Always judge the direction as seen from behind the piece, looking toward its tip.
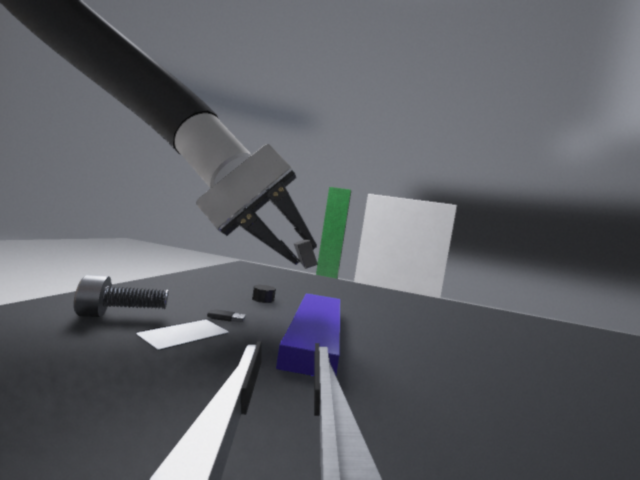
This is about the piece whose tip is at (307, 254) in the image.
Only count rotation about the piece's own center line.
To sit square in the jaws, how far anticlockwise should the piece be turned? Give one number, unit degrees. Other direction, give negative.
-22.3

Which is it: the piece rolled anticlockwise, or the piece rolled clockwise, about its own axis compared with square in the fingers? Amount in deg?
anticlockwise, 22.3°
